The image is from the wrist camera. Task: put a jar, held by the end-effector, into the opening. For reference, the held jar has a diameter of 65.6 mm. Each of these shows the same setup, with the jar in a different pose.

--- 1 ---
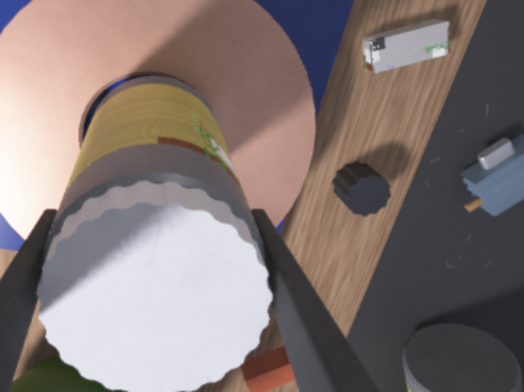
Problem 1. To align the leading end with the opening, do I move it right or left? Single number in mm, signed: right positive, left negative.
-3.3

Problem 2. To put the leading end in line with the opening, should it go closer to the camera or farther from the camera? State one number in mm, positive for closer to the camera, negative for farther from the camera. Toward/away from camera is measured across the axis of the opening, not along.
-1.4
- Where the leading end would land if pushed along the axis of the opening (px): (154, 136)

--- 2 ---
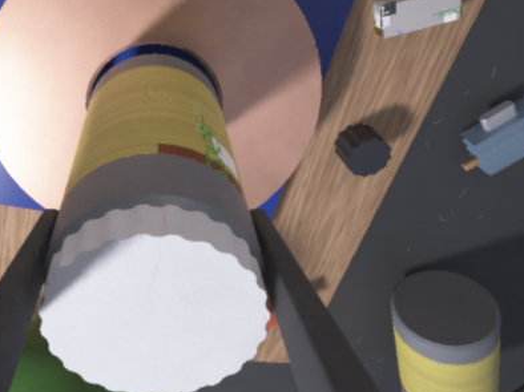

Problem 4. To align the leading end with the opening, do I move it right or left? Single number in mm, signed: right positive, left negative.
0.0

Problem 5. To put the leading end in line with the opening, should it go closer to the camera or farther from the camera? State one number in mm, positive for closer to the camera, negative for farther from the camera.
0.0
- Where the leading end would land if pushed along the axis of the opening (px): (154, 107)

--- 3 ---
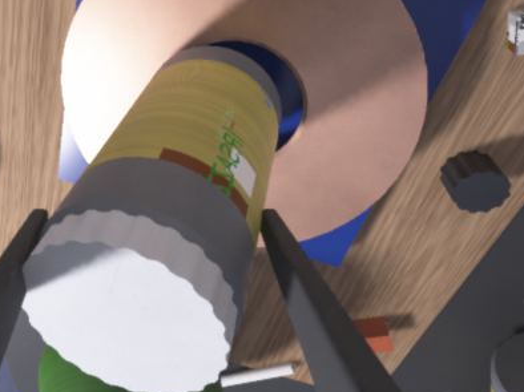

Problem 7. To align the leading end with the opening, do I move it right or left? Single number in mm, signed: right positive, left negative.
8.8
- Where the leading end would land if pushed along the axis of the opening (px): (214, 104)

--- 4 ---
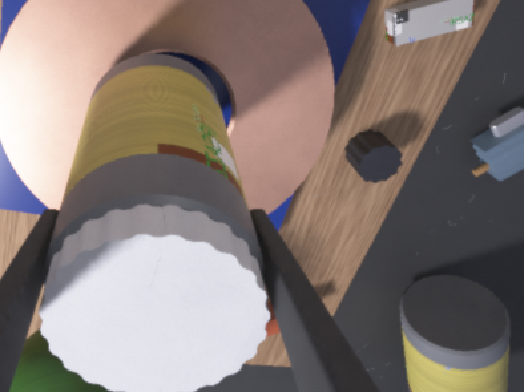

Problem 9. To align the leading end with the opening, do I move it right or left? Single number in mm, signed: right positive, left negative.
6.8

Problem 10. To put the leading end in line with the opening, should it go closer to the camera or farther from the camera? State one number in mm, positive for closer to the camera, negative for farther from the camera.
-4.0
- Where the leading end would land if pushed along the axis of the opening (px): (154, 107)
